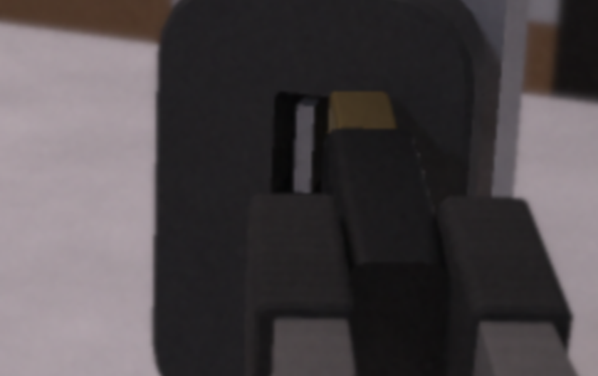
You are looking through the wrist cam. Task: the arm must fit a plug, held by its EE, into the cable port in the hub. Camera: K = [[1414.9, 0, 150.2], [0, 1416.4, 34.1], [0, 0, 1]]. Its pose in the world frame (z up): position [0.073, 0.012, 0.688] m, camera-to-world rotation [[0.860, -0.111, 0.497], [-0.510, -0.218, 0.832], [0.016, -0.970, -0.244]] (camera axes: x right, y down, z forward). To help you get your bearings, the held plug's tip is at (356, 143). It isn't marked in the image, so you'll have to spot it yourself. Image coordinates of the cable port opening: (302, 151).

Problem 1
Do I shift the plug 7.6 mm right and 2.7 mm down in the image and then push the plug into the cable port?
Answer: No. That move goes the wrong way. Swing the plug's back end 17 deg left and 11 deg up in the image, pivoting on its tip. Move the plug 7.6 mm left and 2.7 mm down in the image. Then guide it straight in.

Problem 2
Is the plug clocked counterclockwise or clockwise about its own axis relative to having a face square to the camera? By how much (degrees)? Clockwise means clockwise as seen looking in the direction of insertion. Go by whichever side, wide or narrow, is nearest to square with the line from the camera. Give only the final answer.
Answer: Clockwise, 13 deg

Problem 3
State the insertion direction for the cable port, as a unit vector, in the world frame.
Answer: [0.77, 0.64, 0.00]

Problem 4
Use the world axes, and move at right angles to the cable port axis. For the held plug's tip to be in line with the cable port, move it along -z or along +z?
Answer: -z

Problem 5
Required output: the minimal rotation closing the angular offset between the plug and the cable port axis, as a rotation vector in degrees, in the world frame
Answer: [-7, 8, -18]

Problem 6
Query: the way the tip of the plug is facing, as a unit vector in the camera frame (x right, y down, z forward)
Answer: [0.03, -0.42, 0.91]

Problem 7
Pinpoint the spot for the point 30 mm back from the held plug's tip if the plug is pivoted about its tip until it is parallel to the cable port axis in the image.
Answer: (300, 224)

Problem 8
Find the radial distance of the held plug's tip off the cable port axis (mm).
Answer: 8.0 mm
